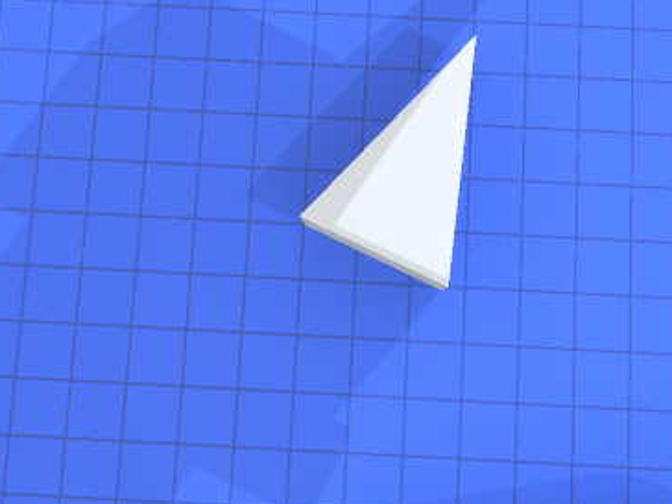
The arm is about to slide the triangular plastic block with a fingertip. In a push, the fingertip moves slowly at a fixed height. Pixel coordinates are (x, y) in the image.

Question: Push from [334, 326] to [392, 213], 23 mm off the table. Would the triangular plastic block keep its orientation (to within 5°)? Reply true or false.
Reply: true
